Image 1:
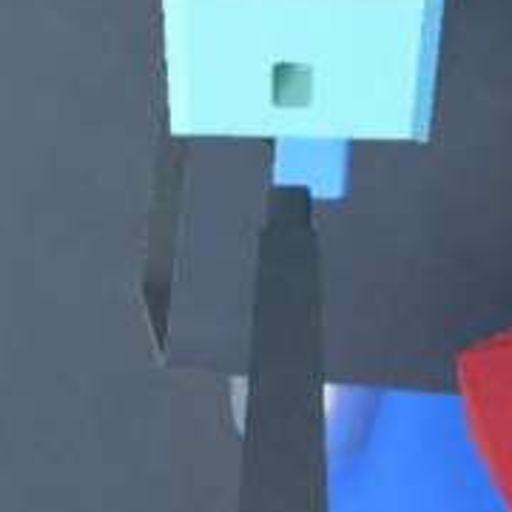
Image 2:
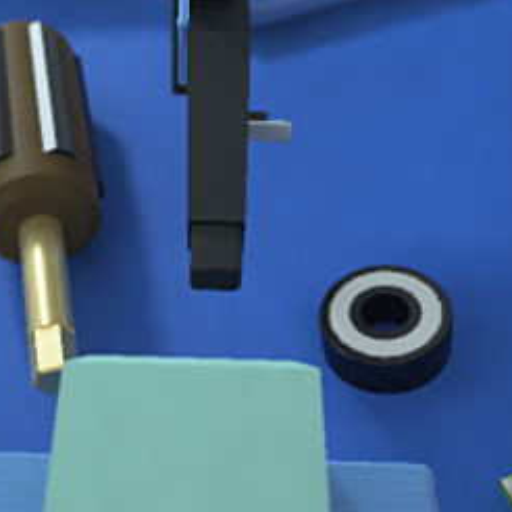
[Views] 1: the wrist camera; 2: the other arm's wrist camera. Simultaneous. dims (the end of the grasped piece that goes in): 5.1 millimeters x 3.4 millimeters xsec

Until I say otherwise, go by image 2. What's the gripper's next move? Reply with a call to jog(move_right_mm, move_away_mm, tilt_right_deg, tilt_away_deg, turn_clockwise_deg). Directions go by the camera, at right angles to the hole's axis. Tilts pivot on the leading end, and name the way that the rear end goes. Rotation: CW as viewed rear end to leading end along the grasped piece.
jog(0.0, 0.0, 0, 0, 0)
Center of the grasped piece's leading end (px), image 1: x=289, y=205
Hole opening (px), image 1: x=292, y=85
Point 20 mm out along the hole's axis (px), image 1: x=288, y=241
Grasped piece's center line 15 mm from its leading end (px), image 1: x=286, y=341
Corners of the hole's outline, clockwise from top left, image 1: x=271, y=61, x=313, y=62, x=312, y=108, x=271, y=107
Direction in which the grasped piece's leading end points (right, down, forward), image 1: [0.01, -0.73, 0.68]
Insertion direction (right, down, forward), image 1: [0.01, -0.73, 0.68]
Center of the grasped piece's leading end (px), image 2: x=215, y=280
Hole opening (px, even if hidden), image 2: x=213, y=421
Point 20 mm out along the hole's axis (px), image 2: x=215, y=247
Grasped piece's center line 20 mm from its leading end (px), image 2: x=217, y=138
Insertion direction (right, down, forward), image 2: [-0.01, 0.74, -0.67]
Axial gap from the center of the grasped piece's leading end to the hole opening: 15.8 mm
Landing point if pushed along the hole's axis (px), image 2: x=213, y=421
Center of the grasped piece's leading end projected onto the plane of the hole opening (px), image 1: x=292, y=85
